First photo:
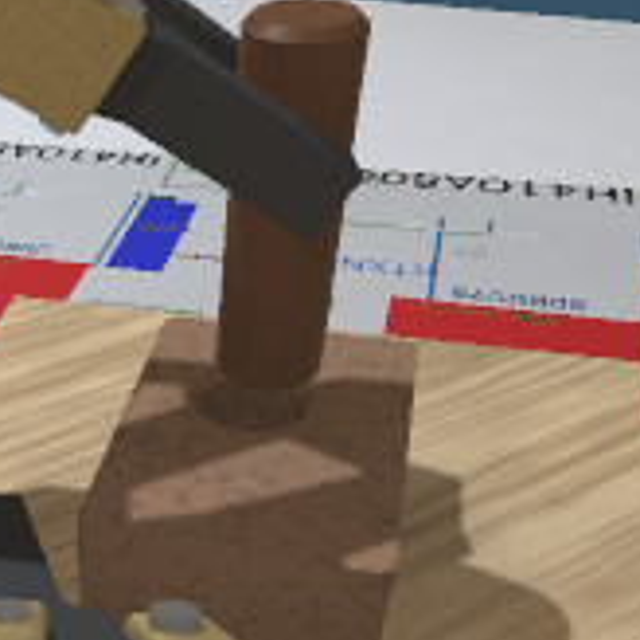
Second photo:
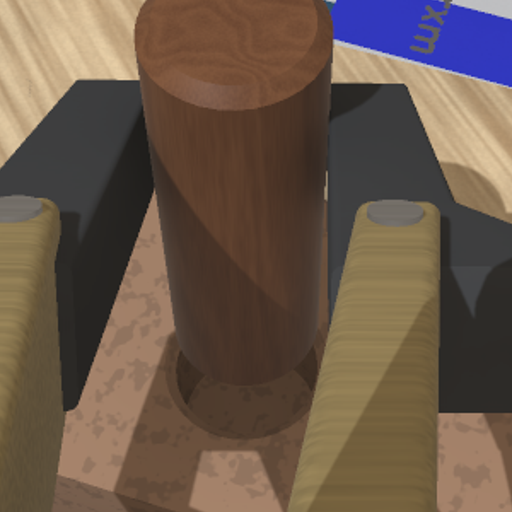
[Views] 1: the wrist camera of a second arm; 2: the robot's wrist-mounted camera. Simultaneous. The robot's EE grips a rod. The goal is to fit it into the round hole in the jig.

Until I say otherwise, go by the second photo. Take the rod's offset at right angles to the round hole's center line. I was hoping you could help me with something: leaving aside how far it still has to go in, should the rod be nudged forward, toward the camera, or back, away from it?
forward
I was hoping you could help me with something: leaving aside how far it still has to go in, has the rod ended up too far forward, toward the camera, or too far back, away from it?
back
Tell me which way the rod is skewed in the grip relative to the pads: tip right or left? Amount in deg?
1 degree left
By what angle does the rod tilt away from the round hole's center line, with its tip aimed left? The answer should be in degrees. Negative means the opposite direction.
1
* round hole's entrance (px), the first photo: (251, 398)
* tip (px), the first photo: (267, 368)
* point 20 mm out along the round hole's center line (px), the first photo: (260, 307)
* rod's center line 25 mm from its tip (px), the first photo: (280, 249)
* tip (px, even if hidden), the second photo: (247, 325)
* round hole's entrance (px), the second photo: (246, 362)
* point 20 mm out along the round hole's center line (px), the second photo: (241, 295)
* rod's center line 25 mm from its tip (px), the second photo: (243, 232)
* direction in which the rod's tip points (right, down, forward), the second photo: [-0.05, 0.60, 0.80]
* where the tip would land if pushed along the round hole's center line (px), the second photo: (248, 347)
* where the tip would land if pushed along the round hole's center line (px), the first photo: (263, 398)
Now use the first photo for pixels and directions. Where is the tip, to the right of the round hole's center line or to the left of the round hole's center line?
right
